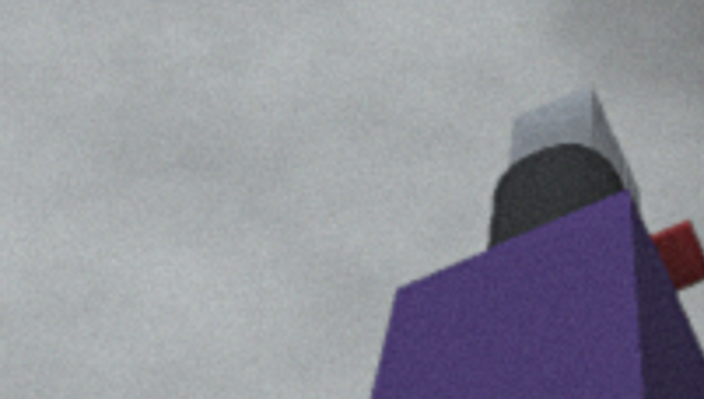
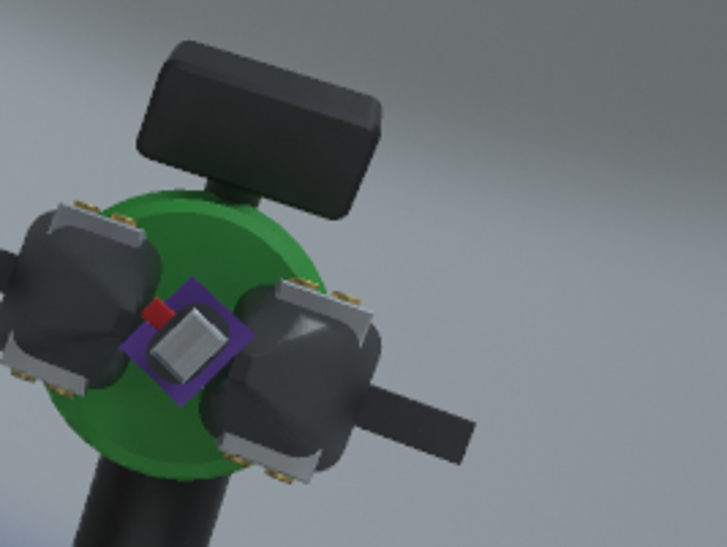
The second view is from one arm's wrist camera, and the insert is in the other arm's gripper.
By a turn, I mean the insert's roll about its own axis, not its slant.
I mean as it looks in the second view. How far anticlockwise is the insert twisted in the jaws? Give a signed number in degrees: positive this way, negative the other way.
-24
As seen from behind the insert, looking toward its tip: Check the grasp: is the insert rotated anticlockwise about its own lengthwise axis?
yes
